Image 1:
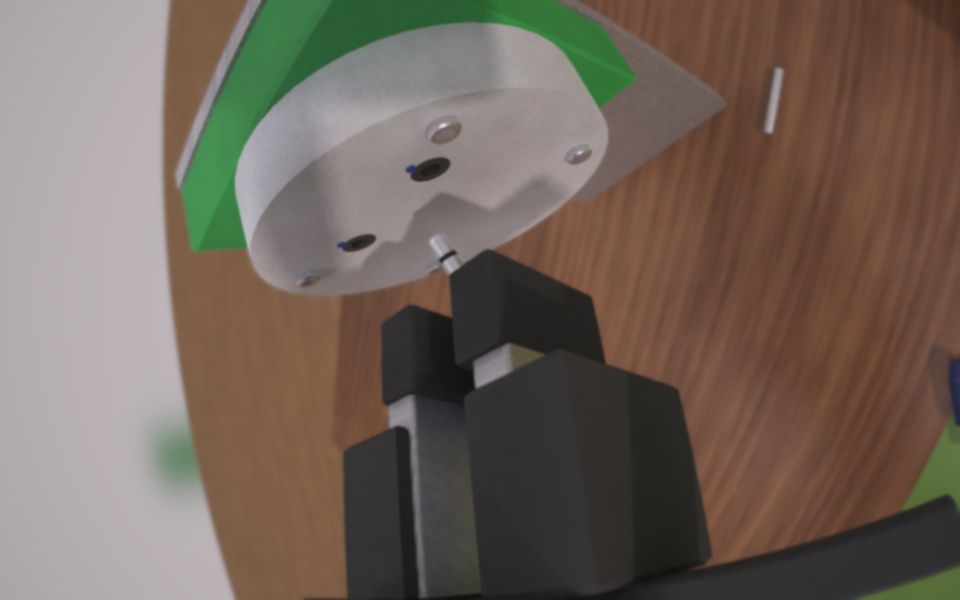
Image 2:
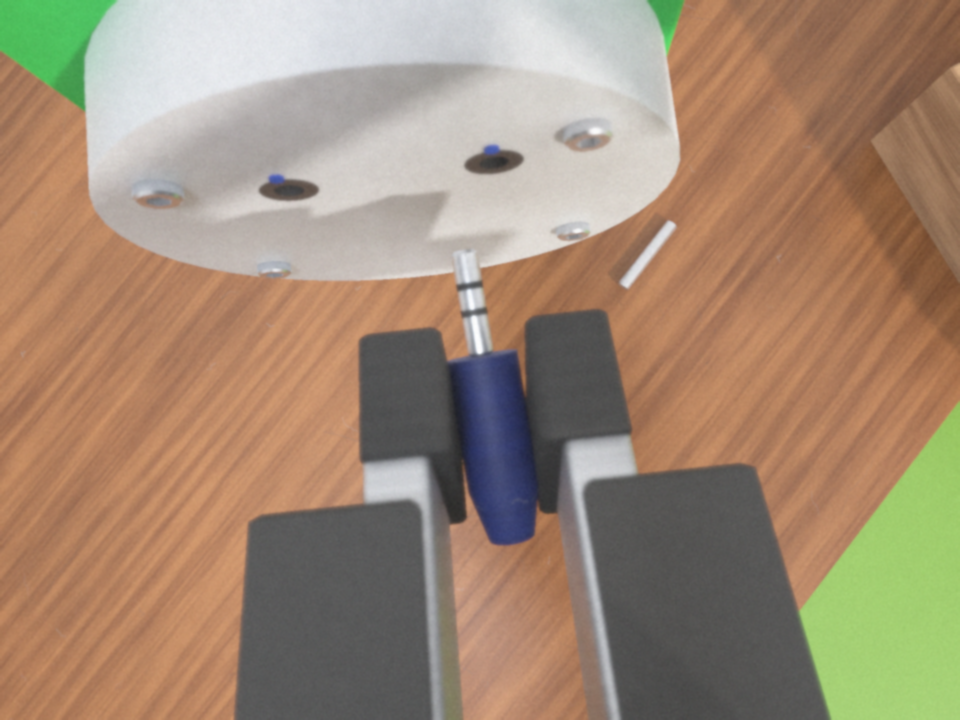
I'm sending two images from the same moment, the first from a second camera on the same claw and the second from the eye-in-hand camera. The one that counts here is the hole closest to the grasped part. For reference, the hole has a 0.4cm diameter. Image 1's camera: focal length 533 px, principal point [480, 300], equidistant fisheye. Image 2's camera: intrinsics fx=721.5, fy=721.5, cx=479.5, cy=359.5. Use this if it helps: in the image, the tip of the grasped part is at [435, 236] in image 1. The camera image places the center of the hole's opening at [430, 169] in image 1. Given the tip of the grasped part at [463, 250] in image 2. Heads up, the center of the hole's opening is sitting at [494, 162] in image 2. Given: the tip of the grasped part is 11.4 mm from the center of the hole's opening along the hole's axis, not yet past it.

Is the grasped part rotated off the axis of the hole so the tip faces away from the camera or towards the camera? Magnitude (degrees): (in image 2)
towards, 11 degrees
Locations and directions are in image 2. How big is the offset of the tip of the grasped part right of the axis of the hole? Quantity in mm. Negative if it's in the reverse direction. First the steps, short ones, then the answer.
Tip at [463, 250], hole at [494, 162]
Gap along the axis ≈ 11.4 mm
Pushed straight in, it lands at [454, 167]
Its miss has a component of 39.7 px left
Scale that way ≈ 7.53 px/mm
Offset = 39.7 / 7.53 = 5.3 mm
Final answer: -5.3
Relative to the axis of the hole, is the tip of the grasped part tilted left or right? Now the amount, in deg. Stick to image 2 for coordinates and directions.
left, 3 degrees
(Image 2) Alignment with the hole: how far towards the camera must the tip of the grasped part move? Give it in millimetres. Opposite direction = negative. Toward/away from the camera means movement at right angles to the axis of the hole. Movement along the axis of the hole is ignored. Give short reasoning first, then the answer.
Image 2: tip at [463, 250], hole at [494, 162]
Image 1: tip at [435, 236], hole at [430, 169]
Let g be the gap along the axis, d the offset away from image 2's camera, and s the offset to the right in image 2
s ≈ -5.3 mm
In image 2 it looks 10.6 mm out along the axis: 0.93 g + 0.38 d + 0.01 s = 10.6
In image 1 it looks -3.9 mm across the axis (right is positive): 0.63 d + 0.77 s = -3.9
Solving: g = 11.3 mm, d = 0.3 mm
Final answer: 0.3
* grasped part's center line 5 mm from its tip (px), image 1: [449, 258]
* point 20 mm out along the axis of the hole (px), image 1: [469, 264]
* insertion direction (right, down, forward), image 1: [-0.37, -0.90, 0.22]
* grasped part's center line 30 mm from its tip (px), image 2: [501, 472]
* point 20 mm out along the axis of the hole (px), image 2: [510, 310]
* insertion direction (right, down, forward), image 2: [-0.11, -0.99, 0.12]
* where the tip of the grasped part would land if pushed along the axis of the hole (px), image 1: [415, 185]
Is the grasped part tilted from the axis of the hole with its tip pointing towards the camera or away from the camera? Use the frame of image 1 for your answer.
towards
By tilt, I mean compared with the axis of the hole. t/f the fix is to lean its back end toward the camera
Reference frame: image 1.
true
